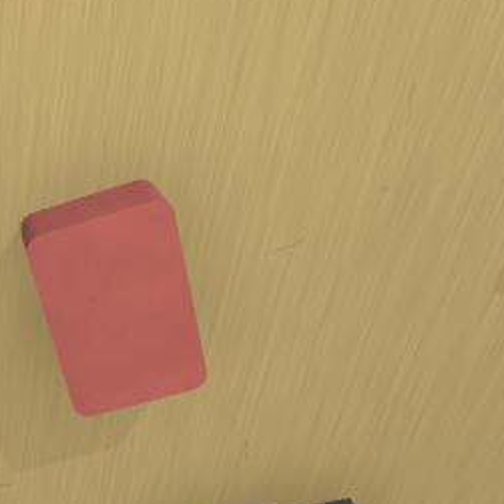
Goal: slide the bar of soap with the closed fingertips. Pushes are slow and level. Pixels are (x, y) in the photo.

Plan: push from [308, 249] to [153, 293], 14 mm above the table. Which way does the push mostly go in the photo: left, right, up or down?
left

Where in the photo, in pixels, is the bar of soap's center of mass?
[113, 302]

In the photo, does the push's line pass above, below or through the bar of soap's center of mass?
Through it

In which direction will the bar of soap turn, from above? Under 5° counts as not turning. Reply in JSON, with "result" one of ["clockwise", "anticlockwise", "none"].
{"result": "none"}
